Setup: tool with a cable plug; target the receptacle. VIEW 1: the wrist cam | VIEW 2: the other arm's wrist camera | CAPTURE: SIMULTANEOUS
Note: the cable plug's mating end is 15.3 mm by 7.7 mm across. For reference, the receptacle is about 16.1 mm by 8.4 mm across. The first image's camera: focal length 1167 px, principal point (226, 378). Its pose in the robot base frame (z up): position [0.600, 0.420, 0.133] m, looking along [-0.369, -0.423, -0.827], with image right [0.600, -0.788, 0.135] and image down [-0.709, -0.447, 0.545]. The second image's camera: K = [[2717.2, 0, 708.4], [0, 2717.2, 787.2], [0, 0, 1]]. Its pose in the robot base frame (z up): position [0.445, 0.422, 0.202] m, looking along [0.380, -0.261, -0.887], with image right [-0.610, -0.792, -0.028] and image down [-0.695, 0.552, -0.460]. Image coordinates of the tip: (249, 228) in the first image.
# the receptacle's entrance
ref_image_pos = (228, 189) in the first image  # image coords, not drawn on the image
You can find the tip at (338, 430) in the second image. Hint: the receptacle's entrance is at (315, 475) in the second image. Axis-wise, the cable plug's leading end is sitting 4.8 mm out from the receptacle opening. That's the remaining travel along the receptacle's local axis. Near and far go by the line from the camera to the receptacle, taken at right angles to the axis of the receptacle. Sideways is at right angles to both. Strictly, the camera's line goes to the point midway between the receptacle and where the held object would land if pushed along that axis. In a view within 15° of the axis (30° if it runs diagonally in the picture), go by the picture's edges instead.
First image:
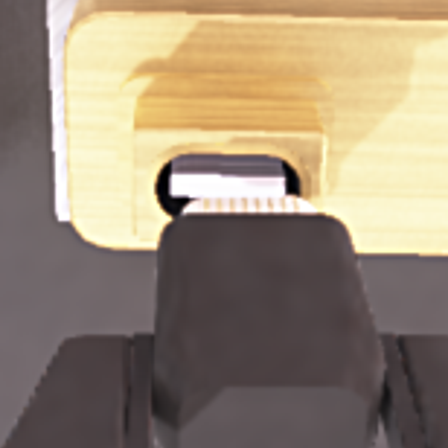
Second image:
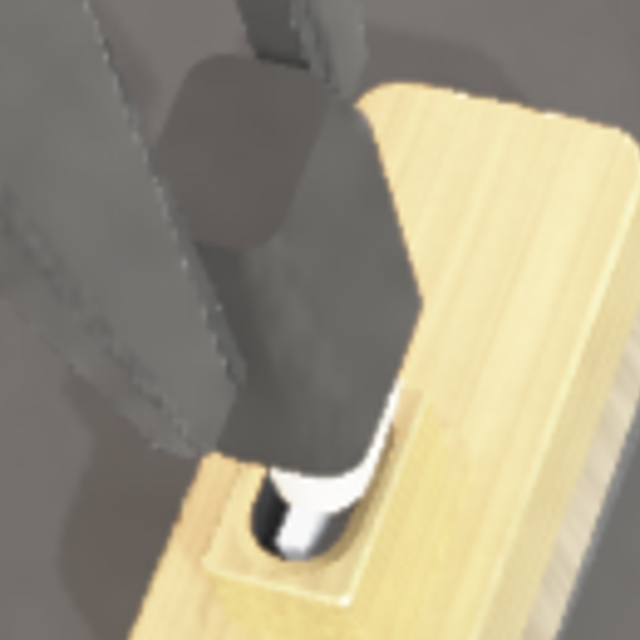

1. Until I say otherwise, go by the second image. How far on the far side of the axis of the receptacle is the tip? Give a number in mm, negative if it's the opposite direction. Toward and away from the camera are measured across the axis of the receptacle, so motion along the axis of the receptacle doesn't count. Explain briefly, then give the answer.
The second image: tip at (338, 430), receptacle at (315, 475)
The first image: tip at (249, 228), receptacle at (228, 189)
Let g be the gap along the axis, d the offset away from the second image's camera, and s the offset to the right in the second image
s ≈ 3.1 mm
In the second image it looks 2.7 mm out along the axis: 0.51 g + 0.86 d - 0.01 s = 2.7
In the first image it looks 4.2 mm out along the axis: 0.41 g - 0.49 d + 0.77 s = 4.2
Solving: g = 4.8 mm, d = 0.3 mm
=> +0.3

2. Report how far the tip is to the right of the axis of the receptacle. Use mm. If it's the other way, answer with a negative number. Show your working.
Tip at (338, 430), receptacle at (315, 475)
Gap along the axis ≈ 4.8 mm
Pushed straight in, it lands at (349, 459)
Its miss has a component of 38.2 px to the right
Scale that way ≈ 12.23 px/mm
Offset = 38.2 / 12.23 = 3.1 mm
=> +3.1

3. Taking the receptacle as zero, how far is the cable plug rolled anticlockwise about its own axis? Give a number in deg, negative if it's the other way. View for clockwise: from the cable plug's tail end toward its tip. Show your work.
Across its tip, its midline runs from (294, 420) to (383, 440)
Matched to the receptacle, that would run from (294, 419) to (383, 441)
So it's rolled about 1° anticlockwise
=> +1

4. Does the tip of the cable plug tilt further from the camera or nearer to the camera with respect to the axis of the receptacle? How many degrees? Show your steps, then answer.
Tip at (338, 430)
30 mm back along its center line: (259, 220)
If it were straight, that would be at (259, 220)
The difference has a component of 0.0 px nearer to the camera
At about 11.94 px/mm, that's 0.0 / 11.94 = 0.0 mm
Its tail end leans asin(0.0 / 30) = 0° that way
=> 0°
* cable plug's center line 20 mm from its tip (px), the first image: (259, 324)
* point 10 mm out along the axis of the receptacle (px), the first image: (231, 230)
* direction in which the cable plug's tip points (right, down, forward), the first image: [-0.03, -0.55, 0.84]
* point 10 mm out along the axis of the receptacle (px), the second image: (290, 415)
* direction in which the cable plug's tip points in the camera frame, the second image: [0.06, 0.37, 0.93]
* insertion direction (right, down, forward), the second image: [0.06, 0.37, 0.93]
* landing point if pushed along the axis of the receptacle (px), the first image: (247, 209)
